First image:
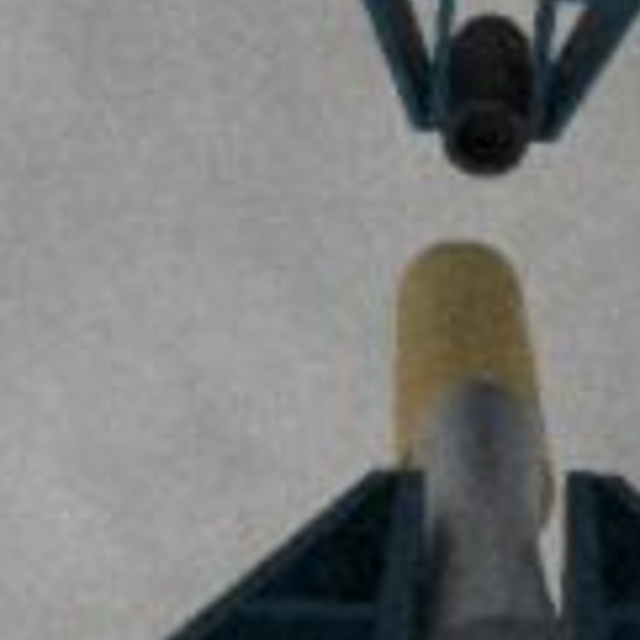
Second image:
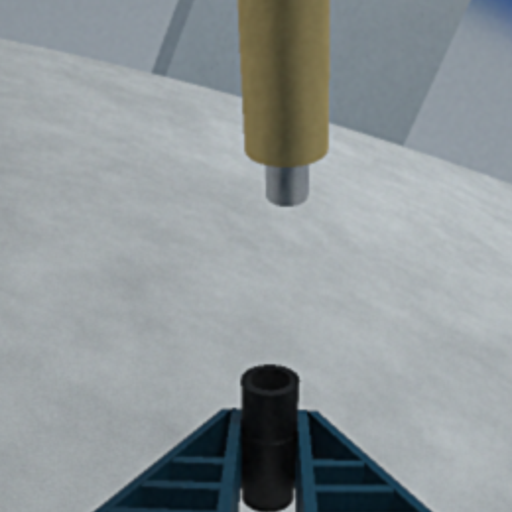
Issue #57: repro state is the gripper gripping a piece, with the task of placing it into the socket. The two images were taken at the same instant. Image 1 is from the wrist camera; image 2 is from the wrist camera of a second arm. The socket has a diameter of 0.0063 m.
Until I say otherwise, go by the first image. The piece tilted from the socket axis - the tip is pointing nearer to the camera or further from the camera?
further
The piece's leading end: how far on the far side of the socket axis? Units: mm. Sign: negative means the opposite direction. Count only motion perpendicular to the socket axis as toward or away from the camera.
-0.4
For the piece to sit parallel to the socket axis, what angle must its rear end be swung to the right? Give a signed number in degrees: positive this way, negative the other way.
-3
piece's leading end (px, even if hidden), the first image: [457, 273]
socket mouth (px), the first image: [485, 139]
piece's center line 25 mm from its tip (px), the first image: [465, 373]
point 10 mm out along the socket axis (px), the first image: [482, 183]
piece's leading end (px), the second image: [287, 196]
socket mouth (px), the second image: [270, 379]
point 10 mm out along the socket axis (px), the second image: [271, 320]
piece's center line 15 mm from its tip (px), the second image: [285, 92]
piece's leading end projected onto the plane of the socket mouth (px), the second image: [281, 380]
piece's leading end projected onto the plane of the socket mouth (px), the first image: [468, 134]
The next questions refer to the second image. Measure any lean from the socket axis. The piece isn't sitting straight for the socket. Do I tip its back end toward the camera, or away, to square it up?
Away
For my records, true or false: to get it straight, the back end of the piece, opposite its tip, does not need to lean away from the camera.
False
